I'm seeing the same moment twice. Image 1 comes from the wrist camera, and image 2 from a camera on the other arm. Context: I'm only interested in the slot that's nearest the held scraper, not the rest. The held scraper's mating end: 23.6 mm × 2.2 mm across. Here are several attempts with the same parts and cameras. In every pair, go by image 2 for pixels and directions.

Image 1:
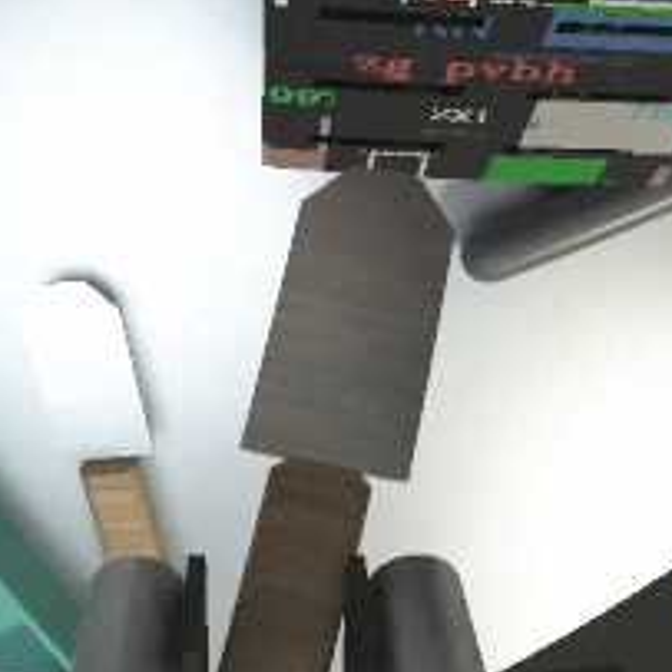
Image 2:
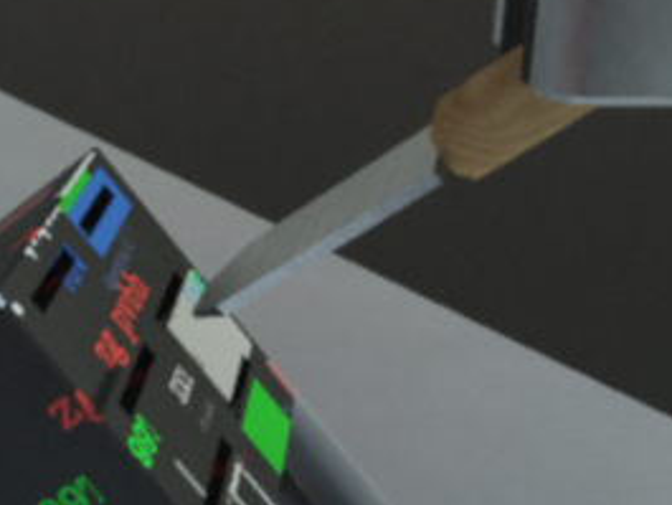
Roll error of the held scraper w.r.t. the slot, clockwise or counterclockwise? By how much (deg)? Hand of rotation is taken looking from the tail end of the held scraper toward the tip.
0°
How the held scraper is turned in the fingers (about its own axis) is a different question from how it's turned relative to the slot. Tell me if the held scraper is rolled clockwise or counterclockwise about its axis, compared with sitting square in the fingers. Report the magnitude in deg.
0°
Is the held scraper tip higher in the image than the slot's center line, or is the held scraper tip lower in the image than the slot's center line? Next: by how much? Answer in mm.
5 mm higher
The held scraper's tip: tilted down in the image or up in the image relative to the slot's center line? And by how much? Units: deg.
2° up

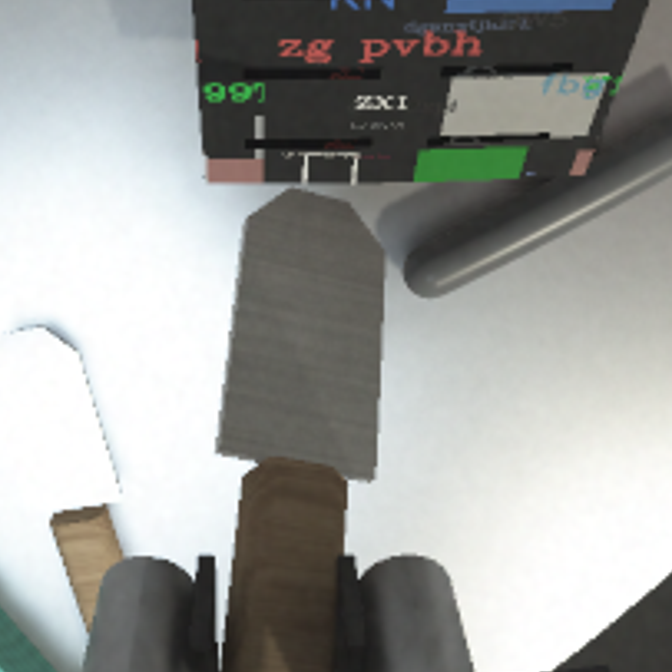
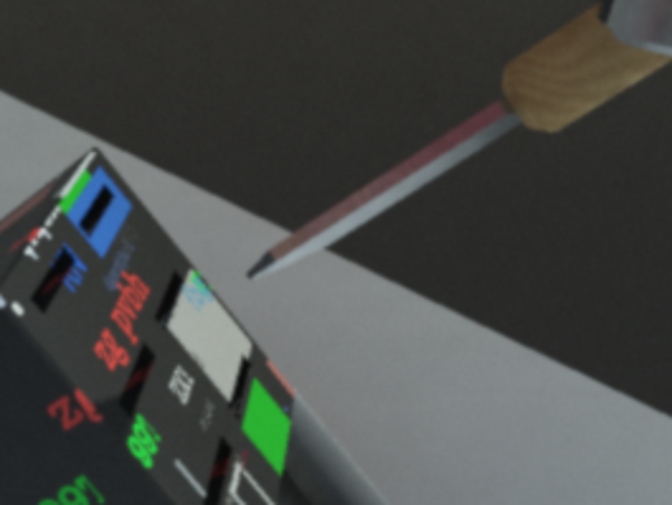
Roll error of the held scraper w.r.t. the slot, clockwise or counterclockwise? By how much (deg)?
20° clockwise
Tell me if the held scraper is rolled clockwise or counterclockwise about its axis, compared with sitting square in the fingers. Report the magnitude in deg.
20° clockwise
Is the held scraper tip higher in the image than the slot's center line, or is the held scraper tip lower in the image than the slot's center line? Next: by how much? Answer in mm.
3 mm higher
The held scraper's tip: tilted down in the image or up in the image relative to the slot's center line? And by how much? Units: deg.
1° up
